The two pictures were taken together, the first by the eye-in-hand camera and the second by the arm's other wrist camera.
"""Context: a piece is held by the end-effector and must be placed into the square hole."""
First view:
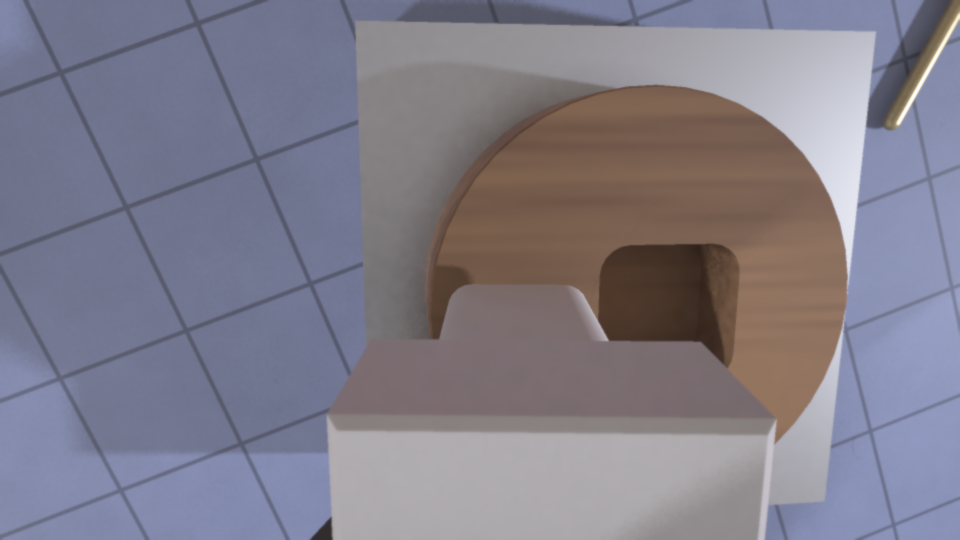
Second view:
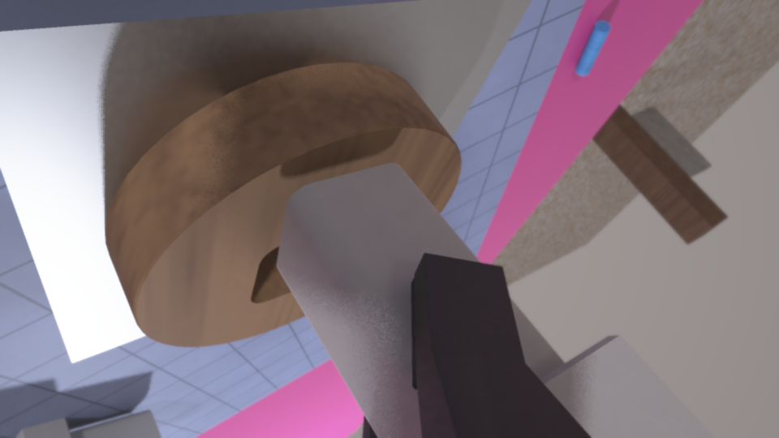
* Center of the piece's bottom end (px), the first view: [517, 351]
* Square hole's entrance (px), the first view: [668, 315]
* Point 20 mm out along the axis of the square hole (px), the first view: [711, 343]
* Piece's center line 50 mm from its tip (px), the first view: [531, 485]
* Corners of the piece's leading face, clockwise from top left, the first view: [448, 284], [588, 284], [583, 416], [449, 414]
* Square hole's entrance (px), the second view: [307, 263]
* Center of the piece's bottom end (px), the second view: [339, 219]
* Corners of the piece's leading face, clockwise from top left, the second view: [288, 189], [406, 158], [376, 241], [274, 276]
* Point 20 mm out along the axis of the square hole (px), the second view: [343, 327]
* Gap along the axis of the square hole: 8 mm
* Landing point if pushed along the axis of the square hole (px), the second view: [321, 190]
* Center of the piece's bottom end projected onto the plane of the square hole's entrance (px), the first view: [510, 339]
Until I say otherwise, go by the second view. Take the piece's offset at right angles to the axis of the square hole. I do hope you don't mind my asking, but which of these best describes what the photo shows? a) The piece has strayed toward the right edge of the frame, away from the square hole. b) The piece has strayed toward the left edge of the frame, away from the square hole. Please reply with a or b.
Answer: a
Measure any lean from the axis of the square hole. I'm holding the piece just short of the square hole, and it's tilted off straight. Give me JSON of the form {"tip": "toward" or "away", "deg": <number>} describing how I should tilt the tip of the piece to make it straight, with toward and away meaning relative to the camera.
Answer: {"tip": "toward", "deg": 7}
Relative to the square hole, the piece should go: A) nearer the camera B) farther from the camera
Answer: B
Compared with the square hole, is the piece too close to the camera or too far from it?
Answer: Too close
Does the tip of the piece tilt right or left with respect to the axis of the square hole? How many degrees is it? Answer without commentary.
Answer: Left, 3 degrees
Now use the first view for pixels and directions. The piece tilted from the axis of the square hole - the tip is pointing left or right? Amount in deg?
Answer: Right, 8 degrees
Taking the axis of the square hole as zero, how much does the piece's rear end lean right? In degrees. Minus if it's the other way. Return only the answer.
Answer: -8
